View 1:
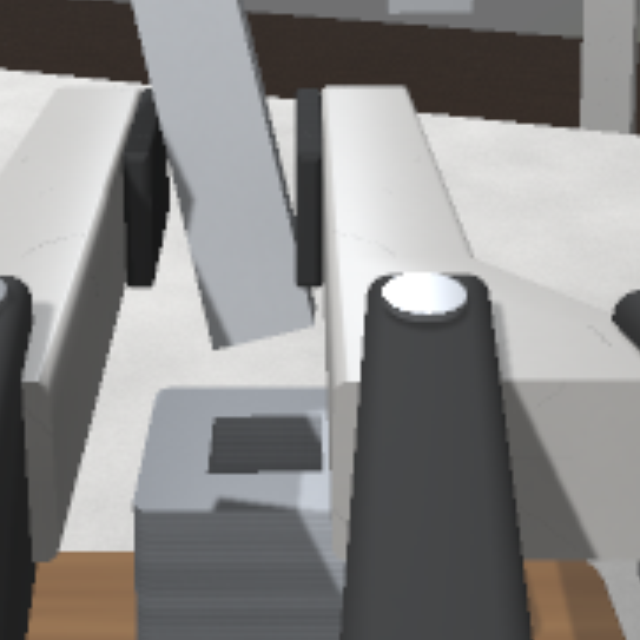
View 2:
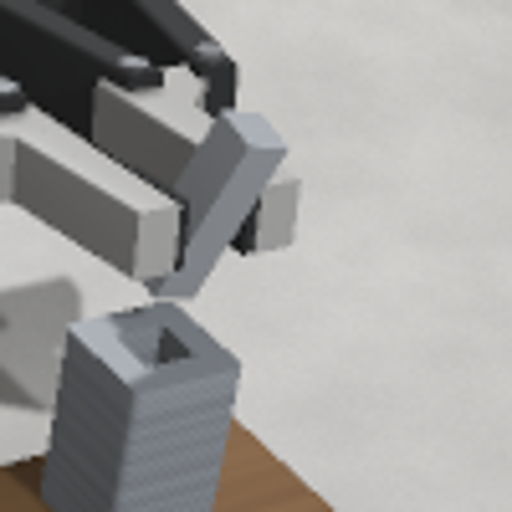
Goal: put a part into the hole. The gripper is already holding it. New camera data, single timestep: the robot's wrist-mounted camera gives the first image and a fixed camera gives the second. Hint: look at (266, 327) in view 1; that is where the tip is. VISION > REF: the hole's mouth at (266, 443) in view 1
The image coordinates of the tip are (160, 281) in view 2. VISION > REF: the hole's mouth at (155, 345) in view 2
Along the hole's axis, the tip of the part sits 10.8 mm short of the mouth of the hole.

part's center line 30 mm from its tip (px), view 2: (255, 130)
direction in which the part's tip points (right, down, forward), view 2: [-0.45, 0.75, 0.49]
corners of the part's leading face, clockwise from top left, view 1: (221, 328), (315, 306), (314, 326), (213, 350)
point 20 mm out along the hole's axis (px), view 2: (176, 234)
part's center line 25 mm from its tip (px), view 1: (195, 26)
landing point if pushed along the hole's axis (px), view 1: (267, 452)
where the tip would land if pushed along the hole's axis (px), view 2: (149, 340)

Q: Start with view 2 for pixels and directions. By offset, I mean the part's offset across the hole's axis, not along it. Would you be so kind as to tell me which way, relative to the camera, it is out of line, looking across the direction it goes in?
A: Away from the camera

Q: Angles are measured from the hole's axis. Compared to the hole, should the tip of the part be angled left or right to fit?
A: Right.

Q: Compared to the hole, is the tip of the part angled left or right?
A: Left.
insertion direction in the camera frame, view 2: [-0.15, 0.86, 0.49]
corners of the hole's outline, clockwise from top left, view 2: (113, 336), (162, 324), (196, 355), (147, 367)
